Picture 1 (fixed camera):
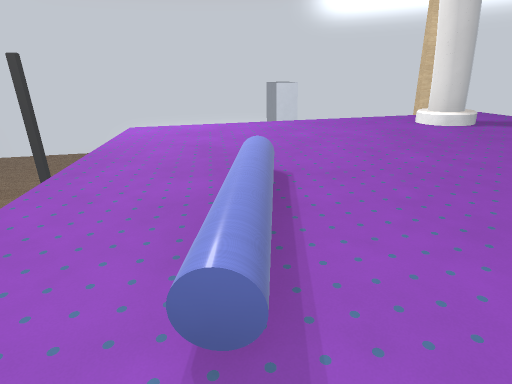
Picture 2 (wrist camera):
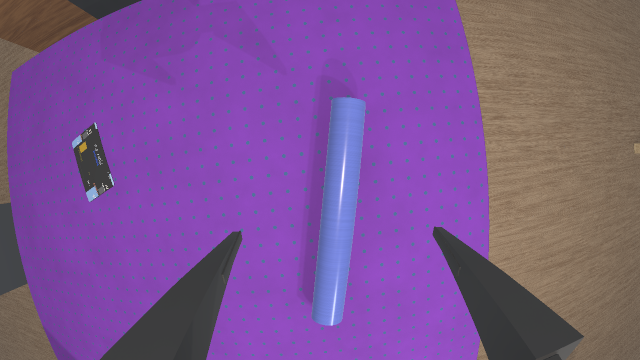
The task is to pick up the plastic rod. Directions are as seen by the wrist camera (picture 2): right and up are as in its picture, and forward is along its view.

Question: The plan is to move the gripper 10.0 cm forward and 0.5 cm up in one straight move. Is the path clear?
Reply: Yes
